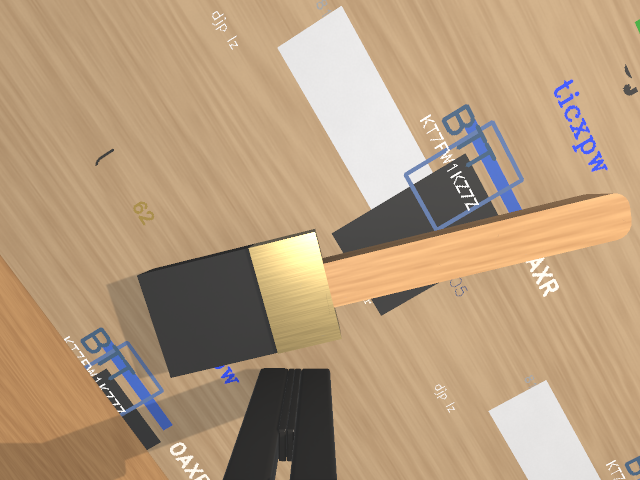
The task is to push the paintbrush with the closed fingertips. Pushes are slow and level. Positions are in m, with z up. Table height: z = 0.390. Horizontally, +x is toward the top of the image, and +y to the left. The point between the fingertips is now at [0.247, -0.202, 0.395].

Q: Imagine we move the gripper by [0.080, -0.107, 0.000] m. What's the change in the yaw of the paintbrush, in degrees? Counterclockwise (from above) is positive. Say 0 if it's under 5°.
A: 10
